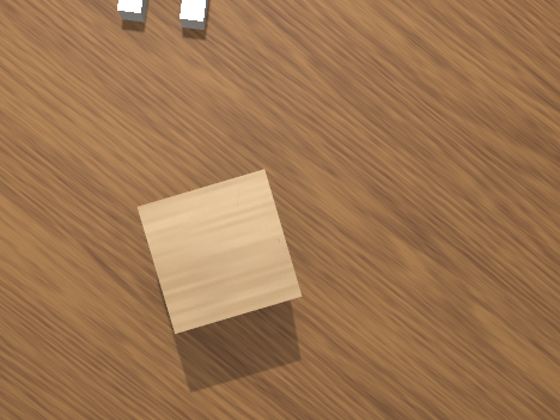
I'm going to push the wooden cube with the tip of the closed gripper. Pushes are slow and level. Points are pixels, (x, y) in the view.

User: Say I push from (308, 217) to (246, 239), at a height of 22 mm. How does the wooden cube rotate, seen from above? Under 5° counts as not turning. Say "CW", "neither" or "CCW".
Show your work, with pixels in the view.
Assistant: In the view, it goes mostly left.
The center of mass is at (221, 248).
The push's line passes through the center of mass.
Pushing left, through the center of mass, slides it with almost no turn.
Answer: neither
